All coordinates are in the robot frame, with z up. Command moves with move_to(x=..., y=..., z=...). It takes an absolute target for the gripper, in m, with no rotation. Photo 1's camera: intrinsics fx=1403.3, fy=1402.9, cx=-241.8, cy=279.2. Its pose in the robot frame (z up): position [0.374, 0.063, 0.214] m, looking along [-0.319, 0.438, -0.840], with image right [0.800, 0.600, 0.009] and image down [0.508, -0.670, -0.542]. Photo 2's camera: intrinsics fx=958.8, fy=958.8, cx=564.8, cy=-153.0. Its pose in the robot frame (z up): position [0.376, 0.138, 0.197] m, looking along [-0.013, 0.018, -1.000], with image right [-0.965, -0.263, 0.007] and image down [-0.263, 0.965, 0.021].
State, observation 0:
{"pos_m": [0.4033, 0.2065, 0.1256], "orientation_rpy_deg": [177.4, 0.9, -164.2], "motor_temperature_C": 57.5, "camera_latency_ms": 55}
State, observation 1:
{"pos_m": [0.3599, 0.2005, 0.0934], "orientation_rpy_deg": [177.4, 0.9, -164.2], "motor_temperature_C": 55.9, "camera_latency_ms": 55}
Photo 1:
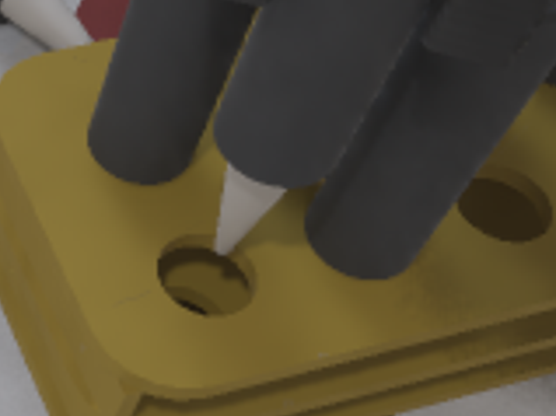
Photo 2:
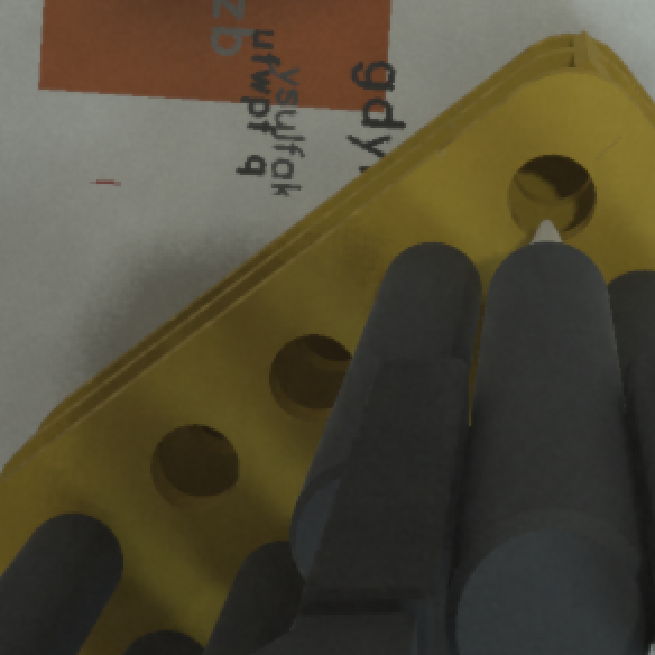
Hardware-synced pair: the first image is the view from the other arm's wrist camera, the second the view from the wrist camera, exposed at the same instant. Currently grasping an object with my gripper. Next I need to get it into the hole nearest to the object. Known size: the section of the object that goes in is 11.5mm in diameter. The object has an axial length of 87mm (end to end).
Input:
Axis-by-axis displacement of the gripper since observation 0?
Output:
[-0.0434, -0.0060, -0.0322]

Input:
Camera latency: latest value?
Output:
55 ms
